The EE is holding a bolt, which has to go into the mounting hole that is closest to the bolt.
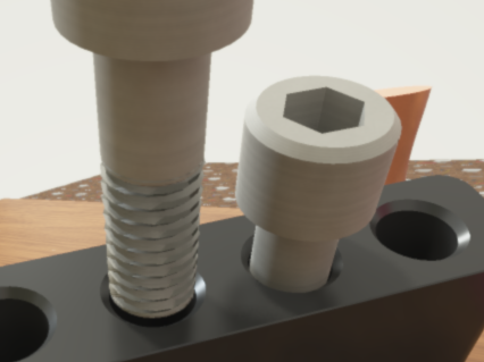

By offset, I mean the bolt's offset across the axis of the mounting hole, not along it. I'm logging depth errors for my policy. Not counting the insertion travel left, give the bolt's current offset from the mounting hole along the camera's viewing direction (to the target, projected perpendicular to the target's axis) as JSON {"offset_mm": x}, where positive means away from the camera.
{"offset_mm": -3.1}
